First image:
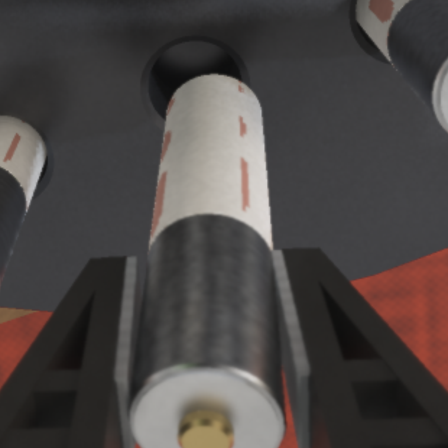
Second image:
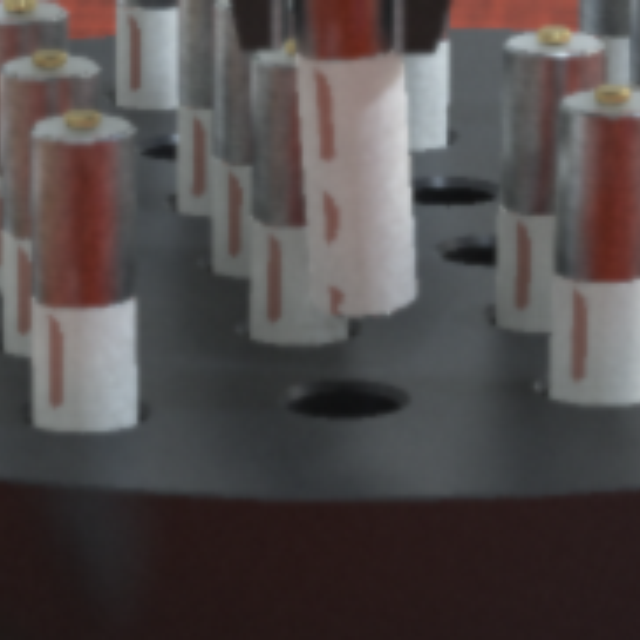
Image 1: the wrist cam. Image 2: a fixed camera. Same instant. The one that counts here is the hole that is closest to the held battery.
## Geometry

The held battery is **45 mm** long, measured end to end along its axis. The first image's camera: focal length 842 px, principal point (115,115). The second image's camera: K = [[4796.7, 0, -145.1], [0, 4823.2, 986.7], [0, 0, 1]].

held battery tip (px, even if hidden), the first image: (214,115)
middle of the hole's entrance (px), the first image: (195,88)
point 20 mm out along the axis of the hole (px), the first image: (199,153)
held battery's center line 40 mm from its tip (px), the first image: (207,381)
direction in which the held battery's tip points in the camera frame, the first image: [0.11, -0.46, 0.88]
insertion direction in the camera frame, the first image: [0.07, -0.35, 0.93]
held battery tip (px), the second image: (364,299)
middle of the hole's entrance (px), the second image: (343,398)
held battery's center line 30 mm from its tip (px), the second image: (346,11)
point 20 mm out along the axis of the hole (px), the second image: (346,205)
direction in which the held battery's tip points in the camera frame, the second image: [0.11, 0.86, 0.49]
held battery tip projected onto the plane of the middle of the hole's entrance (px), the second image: (362,398)
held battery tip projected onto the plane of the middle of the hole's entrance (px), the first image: (210,85)
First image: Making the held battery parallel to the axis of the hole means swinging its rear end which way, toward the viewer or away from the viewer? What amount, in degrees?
toward, 7°
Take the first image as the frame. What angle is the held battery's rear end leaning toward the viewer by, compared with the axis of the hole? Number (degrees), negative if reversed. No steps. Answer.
-7
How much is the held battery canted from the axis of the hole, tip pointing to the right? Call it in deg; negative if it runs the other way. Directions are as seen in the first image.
+4
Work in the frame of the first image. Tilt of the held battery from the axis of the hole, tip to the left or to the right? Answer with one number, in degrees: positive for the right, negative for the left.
+4
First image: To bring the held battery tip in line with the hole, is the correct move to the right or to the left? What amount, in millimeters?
left, 1.9 mm
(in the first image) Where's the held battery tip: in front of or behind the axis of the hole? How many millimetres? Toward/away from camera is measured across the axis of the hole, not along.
in front, 0.2 mm
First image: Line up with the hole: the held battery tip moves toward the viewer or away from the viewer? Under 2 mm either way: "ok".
ok
